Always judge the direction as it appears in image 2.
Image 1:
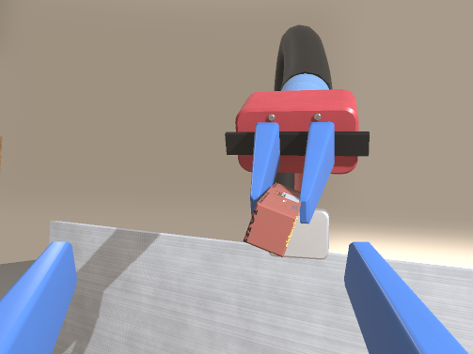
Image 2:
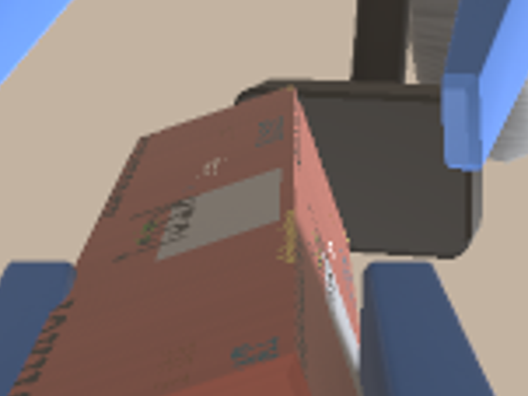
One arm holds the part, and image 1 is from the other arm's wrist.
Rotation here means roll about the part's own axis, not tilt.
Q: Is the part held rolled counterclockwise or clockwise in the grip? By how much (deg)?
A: 19.3 degrees counterclockwise
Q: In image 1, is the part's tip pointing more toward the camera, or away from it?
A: Toward
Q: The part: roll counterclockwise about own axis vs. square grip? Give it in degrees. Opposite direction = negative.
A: 19.3
